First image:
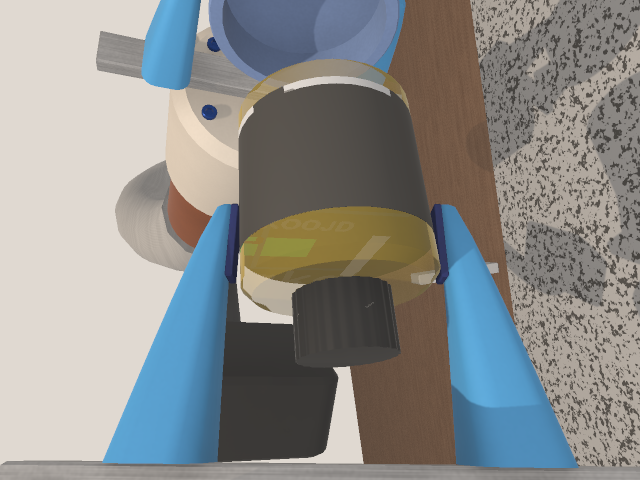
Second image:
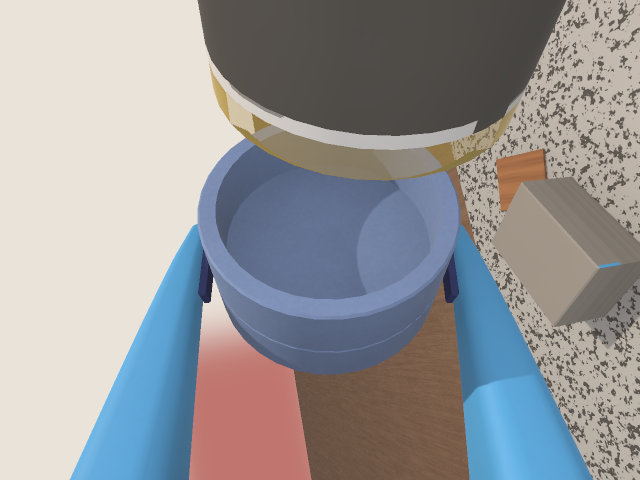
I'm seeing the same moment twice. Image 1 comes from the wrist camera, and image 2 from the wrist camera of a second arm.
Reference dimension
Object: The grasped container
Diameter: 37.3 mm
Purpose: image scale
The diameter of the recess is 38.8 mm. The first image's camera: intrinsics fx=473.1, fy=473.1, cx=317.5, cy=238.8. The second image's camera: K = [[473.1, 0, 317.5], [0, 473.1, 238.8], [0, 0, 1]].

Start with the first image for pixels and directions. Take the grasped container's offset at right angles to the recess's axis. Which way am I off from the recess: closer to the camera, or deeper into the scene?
Deeper into the scene.
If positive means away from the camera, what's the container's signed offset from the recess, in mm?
+3 mm
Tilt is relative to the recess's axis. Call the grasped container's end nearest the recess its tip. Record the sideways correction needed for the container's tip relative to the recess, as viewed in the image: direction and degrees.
Right, 3°
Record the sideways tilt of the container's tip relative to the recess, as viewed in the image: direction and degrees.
Left, 3°
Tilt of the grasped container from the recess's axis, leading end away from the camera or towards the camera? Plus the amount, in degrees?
0°
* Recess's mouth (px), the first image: (304, 26)
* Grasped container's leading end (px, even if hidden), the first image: (322, 115)
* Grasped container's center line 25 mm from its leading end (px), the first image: (333, 215)
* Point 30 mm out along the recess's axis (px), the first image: (307, 128)
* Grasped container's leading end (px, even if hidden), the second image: (362, 84)
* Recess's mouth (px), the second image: (328, 199)
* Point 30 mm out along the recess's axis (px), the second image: (330, 38)
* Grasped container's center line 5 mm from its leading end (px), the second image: (366, 49)
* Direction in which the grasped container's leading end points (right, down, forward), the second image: [-0.03, 0.59, 0.81]
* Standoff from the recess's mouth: 24 mm
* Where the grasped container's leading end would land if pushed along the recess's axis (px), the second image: (352, 206)
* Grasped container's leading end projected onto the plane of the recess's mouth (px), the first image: (319, 35)
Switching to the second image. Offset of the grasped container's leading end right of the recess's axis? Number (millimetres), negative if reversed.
4
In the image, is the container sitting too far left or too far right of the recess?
Right
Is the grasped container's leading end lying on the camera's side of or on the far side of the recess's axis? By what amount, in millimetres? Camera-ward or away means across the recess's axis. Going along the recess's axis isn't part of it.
1 mm to the camera's side
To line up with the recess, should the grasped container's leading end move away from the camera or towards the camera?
Away
